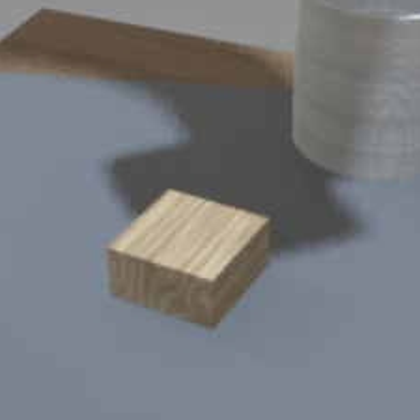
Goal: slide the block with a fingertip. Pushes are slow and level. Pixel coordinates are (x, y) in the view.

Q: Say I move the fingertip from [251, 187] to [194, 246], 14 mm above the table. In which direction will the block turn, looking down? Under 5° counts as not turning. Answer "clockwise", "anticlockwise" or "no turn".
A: no turn
